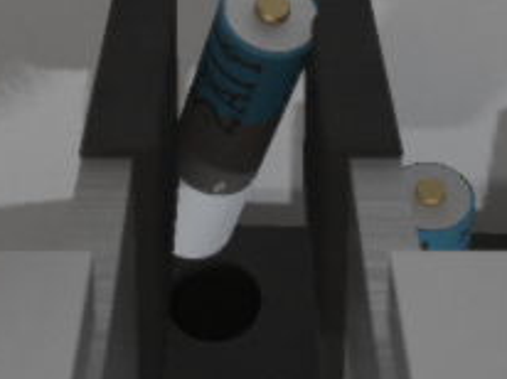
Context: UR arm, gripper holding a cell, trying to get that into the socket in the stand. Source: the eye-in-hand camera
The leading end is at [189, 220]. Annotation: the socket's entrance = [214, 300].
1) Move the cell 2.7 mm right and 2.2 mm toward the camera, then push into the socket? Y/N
No. Tilt the cell's tail end 12 degrees left and 8 degrees away from the camera, pivoting on its leading end. Then make that move, and guide it straight in.
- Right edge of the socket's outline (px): [261, 298]
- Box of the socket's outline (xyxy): [166, 260, 261, 341]
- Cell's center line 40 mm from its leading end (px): [262, 34]
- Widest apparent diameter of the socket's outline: 95 px
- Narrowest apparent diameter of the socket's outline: 82 px
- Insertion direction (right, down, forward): [0.00, 0.74, 0.68]
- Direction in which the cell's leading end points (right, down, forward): [-0.21, 0.62, 0.75]
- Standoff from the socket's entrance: 14.1 mm
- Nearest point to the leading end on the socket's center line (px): [212, 234]
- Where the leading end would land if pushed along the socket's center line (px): [192, 285]
